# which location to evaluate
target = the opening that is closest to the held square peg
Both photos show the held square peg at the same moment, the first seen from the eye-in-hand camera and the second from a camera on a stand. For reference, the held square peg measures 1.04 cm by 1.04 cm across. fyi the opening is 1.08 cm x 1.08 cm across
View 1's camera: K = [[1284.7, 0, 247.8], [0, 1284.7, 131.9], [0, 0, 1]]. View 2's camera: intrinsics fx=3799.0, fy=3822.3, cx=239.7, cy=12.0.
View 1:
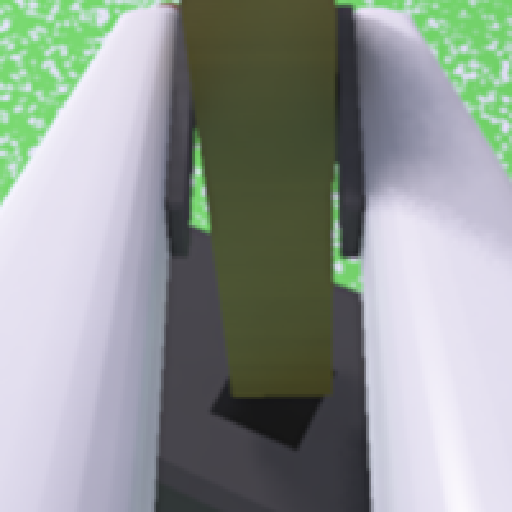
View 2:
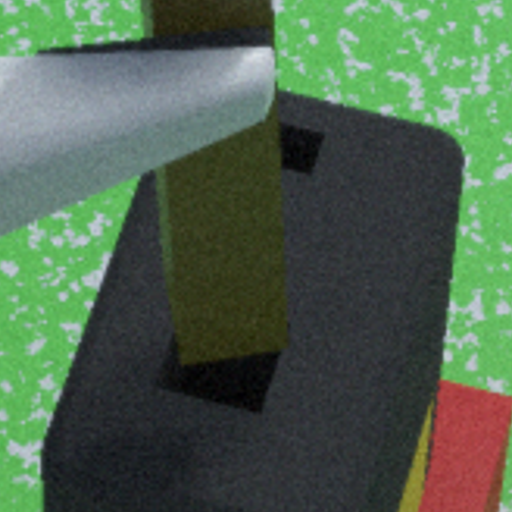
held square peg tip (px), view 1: [282, 350]
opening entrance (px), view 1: [273, 391]
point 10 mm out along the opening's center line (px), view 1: [273, 346]
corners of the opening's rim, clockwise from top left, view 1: [251, 335], [337, 371], [297, 451], [208, 412]
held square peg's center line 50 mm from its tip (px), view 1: [264, 48]
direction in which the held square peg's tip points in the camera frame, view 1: [0.05, 0.59, 0.80]
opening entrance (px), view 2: [222, 355]
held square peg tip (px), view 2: [226, 312]
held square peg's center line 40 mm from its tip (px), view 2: [209, 55]
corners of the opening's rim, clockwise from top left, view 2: [185, 297], [290, 323], [260, 414], [153, 387]
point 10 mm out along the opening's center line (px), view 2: [224, 298]
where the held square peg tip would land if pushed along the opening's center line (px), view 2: [224, 363]
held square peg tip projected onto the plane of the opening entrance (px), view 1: [282, 391]

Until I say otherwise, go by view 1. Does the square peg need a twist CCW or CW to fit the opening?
It needs a 26° twist CW.

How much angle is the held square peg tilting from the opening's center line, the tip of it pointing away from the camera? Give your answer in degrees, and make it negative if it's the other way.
3

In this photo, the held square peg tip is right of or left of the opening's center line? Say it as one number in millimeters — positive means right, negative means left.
1.0

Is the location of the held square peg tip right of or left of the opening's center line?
right

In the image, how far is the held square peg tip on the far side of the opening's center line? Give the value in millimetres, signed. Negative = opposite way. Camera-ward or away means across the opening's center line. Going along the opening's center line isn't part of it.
0.0

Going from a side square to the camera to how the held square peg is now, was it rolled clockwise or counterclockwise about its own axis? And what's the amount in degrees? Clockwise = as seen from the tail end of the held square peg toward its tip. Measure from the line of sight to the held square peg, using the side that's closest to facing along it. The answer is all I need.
clockwise, 3°
